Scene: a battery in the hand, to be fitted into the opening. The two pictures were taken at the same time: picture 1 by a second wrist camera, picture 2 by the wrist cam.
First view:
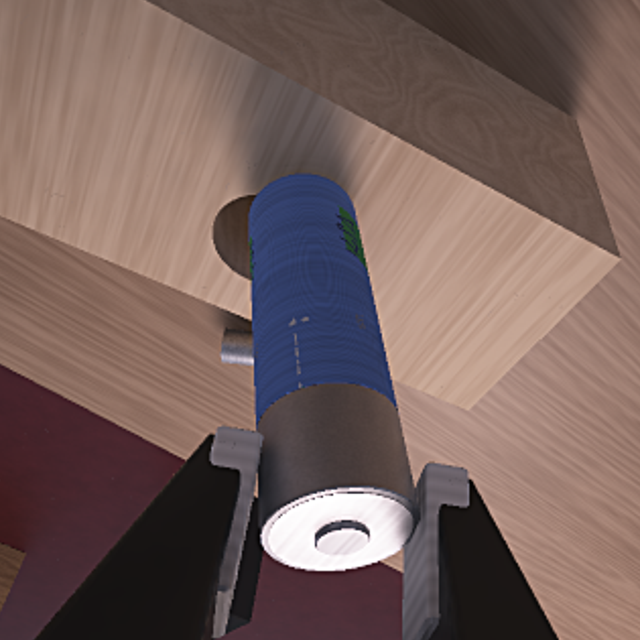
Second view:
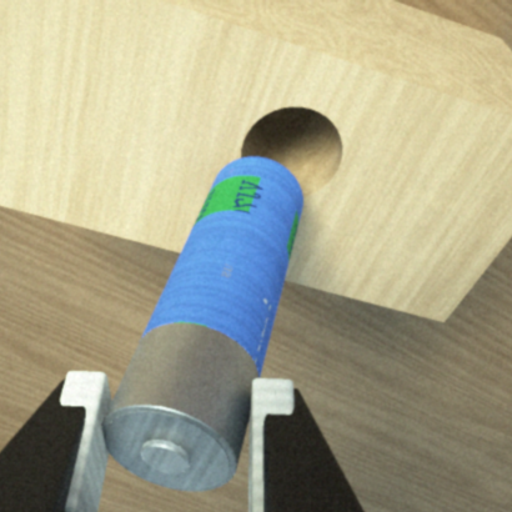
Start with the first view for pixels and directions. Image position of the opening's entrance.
[265, 242]

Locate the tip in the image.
[302, 220]

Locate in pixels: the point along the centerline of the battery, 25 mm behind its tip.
[313, 304]

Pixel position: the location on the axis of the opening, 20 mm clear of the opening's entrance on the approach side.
[248, 304]

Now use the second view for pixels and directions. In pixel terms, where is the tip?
[257, 198]

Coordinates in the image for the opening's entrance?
[291, 155]

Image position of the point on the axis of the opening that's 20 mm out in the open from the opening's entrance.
[295, 205]

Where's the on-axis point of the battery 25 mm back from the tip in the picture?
[233, 265]

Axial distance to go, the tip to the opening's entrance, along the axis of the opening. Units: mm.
3 mm

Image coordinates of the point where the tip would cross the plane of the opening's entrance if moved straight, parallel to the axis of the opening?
[257, 191]

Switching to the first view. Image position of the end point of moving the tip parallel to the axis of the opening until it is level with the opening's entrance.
[304, 212]

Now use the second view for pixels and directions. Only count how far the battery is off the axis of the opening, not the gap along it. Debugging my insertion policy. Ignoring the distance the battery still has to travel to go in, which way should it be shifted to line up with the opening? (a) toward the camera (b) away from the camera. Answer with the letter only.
a

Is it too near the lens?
No

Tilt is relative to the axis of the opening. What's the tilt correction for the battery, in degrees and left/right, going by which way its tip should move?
11.2° left

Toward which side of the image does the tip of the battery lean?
Right

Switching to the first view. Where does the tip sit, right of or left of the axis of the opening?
Right

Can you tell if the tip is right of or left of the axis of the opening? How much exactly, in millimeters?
Right, 6 mm

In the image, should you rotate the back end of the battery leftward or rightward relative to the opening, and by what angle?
Leftward, 11.1°

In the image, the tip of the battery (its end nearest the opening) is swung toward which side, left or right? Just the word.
left
